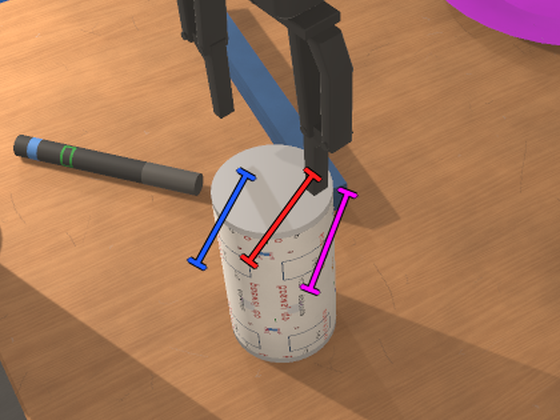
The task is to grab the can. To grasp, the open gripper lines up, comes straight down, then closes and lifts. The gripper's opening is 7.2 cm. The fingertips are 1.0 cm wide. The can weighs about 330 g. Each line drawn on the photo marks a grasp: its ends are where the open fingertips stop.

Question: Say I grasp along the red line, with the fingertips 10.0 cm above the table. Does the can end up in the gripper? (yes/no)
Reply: yes
